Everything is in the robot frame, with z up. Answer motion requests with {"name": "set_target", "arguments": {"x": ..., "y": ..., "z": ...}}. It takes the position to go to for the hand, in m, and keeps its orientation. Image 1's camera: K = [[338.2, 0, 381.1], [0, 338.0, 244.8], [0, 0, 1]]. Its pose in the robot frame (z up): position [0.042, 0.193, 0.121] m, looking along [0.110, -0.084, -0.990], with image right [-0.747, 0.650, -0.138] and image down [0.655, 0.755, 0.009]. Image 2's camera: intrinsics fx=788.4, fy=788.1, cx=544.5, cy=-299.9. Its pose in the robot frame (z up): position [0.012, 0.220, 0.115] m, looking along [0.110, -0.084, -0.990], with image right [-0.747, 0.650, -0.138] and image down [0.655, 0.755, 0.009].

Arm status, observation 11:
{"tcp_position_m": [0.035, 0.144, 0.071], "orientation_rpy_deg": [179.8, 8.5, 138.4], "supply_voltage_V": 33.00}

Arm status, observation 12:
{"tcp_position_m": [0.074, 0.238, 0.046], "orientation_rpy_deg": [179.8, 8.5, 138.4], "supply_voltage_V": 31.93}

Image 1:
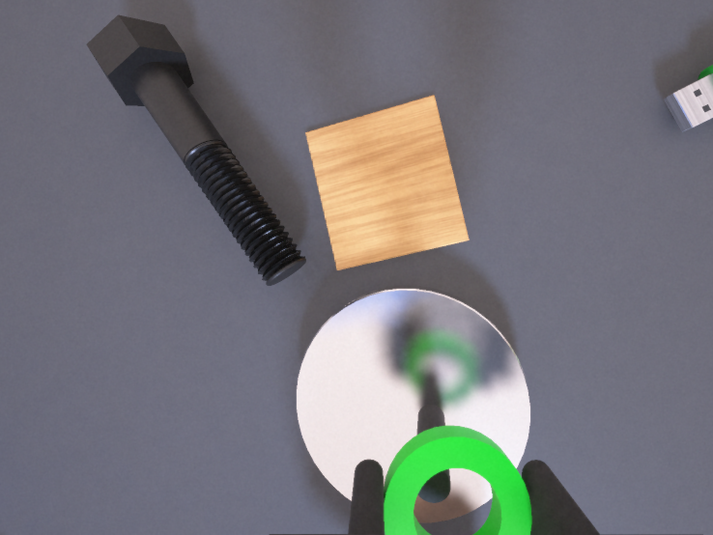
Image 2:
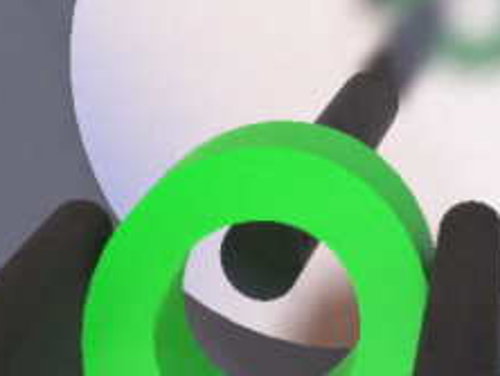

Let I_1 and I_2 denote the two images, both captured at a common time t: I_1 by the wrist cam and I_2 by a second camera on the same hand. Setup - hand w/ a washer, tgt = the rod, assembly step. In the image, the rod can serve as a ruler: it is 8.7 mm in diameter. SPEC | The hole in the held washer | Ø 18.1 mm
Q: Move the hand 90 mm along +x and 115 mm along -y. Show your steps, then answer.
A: Now at [0.074, 0.238, 0.046]
Move by [0.090, -0.115, 0.000]
x: 0.074 + 0.090 = 0.164
y: 0.238 - 0.115 = 0.123
z: 0.046 + 0.000 = 0.046
So: {"name": "set_target", "arguments": {"x": 0.164, "y": 0.123, "z": 0.046}}
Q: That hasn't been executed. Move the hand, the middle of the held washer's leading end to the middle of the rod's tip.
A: {"name": "set_target", "arguments": {"x": 0.078, "y": 0.236, "z": 0.042}}
